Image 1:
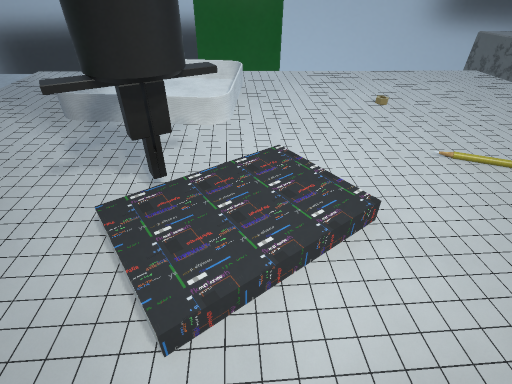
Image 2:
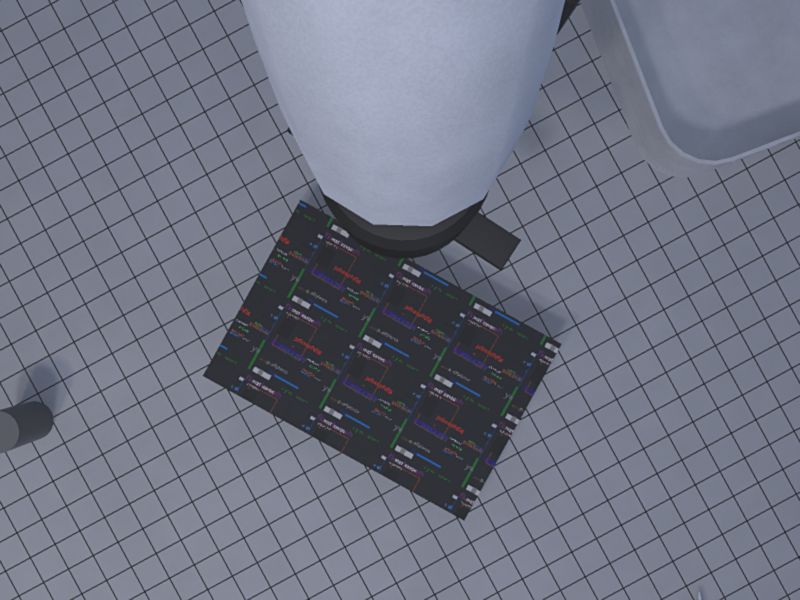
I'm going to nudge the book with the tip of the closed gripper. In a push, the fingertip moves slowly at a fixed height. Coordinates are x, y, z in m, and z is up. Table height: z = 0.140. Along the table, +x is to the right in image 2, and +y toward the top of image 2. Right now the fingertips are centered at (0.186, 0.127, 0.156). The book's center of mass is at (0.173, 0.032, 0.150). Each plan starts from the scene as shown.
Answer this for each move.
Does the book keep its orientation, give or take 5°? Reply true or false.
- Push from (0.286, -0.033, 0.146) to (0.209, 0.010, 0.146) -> true
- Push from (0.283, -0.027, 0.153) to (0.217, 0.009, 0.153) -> true
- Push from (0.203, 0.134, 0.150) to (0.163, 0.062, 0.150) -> false
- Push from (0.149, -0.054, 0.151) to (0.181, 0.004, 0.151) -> false
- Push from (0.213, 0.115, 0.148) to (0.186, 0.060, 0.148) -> true
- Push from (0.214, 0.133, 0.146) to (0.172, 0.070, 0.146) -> false
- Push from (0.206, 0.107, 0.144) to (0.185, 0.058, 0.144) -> true
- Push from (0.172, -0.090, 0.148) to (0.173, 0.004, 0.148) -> true
